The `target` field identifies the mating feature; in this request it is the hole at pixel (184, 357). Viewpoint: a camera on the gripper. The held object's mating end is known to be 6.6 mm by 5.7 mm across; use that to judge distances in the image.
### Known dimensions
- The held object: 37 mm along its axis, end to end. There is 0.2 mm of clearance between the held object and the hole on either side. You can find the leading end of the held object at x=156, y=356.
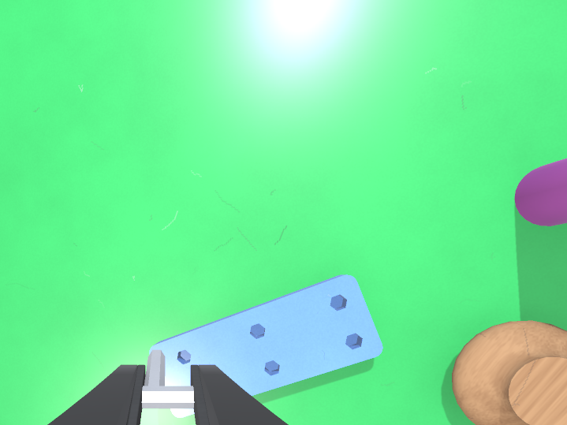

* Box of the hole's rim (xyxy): [177, 349, 191, 364]
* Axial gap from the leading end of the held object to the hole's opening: 29.0 mm
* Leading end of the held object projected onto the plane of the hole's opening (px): x=173, y=343
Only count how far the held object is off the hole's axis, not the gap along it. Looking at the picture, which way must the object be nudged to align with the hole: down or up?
Down
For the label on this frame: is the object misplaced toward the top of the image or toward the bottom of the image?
Top
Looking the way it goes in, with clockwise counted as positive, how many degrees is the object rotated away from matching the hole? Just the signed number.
+22.8
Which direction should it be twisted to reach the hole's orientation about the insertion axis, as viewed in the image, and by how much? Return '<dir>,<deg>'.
counterclockwise,22.8
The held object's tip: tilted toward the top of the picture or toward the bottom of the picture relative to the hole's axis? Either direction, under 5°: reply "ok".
Up
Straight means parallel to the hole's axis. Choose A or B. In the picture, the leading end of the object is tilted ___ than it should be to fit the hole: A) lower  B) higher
B
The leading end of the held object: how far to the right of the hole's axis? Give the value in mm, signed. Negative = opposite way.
-5.0
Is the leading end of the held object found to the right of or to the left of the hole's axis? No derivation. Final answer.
Left
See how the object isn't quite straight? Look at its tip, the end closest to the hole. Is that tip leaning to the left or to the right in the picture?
Left
